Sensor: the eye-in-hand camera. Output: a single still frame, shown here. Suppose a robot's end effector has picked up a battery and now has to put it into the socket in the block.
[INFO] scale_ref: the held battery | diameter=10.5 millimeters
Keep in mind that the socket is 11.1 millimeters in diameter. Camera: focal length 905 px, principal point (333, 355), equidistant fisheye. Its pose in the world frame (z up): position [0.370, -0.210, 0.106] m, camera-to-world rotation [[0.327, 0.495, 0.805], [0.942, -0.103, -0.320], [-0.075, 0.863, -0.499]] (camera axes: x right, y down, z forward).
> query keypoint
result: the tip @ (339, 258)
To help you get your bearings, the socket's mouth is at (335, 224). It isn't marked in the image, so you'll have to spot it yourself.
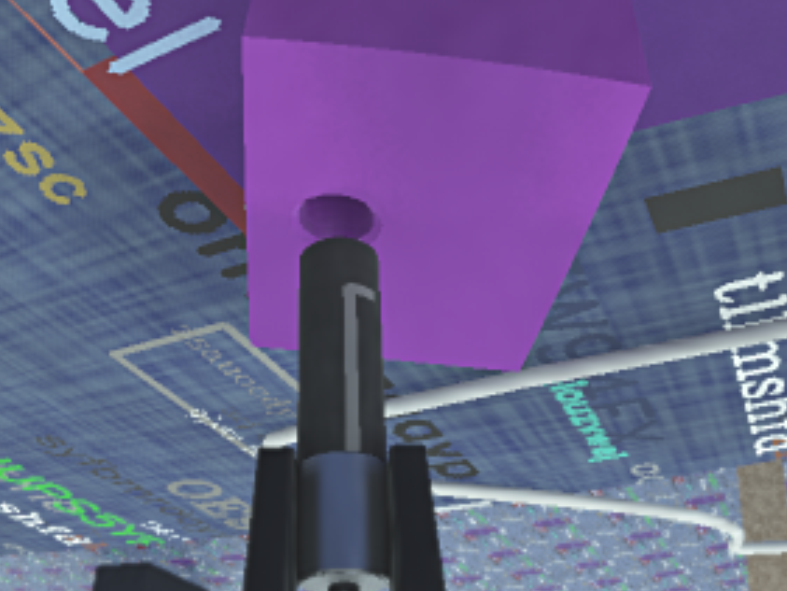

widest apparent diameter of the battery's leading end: 76 px
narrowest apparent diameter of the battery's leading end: 45 px
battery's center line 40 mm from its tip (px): (343, 551)
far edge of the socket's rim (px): (333, 247)
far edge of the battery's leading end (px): (336, 280)
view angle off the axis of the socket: 52°
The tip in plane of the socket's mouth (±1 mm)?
no
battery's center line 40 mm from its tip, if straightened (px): (313, 550)
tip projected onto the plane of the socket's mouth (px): (344, 200)
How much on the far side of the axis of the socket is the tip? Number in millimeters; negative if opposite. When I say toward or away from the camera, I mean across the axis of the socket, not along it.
-5.6
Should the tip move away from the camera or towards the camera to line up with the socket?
away
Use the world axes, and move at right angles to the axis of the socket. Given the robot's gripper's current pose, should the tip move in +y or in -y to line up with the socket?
-y
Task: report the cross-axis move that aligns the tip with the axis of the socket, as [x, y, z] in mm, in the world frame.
[4.8, -2.9, 0.0]
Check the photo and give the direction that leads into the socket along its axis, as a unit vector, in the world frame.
[0.00, 0.00, -1.00]
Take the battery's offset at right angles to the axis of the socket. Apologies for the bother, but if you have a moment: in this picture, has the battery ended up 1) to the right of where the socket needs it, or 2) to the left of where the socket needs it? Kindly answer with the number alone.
1
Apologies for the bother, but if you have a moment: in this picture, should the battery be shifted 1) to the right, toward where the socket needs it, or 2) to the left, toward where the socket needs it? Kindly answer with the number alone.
2
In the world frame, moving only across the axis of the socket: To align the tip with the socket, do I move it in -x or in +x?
+x
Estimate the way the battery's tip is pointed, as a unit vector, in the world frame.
[-0.03, -0.08, -1.00]
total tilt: 5°
